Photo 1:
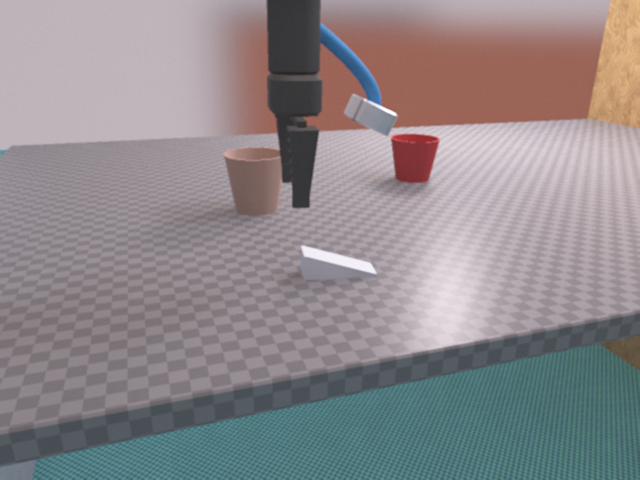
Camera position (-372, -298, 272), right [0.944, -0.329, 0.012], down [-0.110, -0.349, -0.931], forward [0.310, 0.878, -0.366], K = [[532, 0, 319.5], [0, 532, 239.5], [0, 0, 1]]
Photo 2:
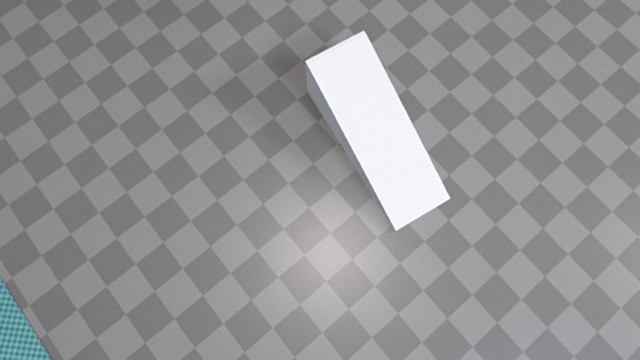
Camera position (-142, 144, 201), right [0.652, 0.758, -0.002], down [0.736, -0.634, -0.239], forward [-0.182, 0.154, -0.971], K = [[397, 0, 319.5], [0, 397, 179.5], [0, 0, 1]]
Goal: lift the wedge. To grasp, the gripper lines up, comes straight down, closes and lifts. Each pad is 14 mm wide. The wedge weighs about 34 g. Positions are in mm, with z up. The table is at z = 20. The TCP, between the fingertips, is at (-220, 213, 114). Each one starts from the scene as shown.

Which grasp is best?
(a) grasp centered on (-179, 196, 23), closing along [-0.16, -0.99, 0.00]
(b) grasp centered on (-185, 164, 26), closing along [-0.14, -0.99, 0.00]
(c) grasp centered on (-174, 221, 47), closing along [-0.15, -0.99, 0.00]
(a)

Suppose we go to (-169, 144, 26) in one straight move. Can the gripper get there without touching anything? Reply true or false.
false

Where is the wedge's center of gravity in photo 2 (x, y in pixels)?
(365, 117)

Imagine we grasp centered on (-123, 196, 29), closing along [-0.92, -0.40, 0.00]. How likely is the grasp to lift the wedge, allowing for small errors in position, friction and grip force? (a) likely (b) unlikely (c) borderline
b

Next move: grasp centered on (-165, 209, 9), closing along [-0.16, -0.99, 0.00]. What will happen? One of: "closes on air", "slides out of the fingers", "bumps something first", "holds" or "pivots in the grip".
bumps something first

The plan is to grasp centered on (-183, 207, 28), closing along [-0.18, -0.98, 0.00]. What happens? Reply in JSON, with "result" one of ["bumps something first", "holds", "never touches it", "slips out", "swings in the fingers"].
{"result": "holds"}

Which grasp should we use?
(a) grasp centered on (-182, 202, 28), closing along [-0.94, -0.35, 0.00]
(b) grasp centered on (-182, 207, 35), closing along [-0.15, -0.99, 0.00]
(b)

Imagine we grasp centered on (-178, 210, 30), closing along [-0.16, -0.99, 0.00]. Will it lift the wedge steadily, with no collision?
Yes

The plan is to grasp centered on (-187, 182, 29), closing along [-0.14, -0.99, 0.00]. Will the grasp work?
Yes.

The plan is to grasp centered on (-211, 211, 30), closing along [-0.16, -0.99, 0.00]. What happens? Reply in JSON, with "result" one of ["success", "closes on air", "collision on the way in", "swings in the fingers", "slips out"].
{"result": "success"}
